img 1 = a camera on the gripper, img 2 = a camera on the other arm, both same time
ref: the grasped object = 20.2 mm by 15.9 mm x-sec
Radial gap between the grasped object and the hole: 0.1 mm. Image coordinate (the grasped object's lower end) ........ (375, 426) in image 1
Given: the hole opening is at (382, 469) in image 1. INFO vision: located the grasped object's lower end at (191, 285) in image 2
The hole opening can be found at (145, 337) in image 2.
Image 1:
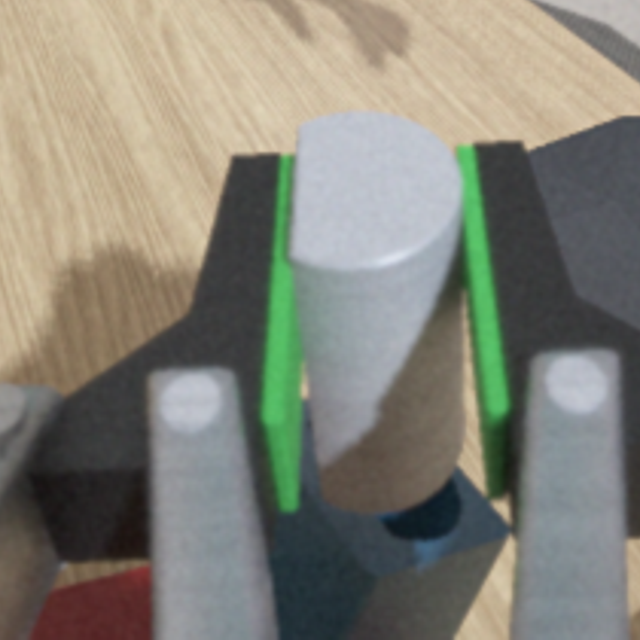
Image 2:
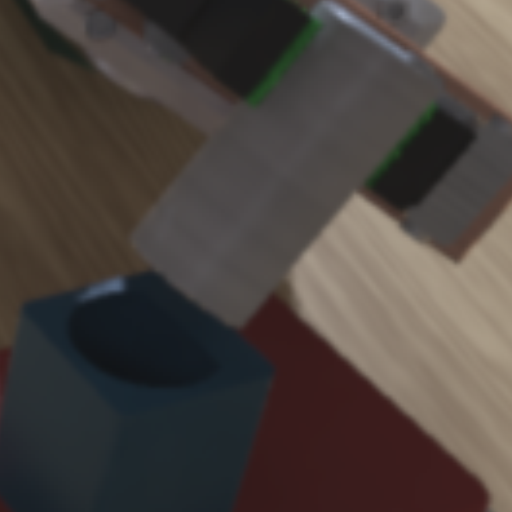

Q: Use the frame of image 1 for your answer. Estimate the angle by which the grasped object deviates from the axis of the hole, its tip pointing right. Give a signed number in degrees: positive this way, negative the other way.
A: 18.0

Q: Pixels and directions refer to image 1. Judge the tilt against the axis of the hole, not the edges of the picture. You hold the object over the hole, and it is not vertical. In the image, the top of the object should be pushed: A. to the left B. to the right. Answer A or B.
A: B

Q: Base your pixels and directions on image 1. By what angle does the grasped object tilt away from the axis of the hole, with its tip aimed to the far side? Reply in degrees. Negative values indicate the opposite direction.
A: 30.4

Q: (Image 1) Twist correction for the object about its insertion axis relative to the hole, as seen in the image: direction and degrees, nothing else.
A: counterclockwise 35.4°

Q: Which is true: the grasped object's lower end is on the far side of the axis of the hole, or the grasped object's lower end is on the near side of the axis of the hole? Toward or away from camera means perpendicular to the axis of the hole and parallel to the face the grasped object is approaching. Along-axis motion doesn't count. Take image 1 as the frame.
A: Near side

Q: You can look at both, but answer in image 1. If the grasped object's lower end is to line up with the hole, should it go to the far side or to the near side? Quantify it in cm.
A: 0.5 cm to the far side

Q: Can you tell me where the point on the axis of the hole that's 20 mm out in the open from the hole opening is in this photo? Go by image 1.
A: (455, 326)

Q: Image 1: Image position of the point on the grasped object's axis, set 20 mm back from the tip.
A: (365, 308)

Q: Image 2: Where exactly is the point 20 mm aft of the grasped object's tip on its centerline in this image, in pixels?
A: (292, 163)

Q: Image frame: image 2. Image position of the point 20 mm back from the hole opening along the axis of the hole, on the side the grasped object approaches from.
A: (177, 212)

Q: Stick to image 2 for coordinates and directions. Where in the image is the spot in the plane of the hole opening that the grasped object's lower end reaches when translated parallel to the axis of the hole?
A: (180, 328)

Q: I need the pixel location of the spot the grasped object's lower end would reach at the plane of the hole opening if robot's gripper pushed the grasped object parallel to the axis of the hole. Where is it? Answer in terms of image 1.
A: (349, 477)
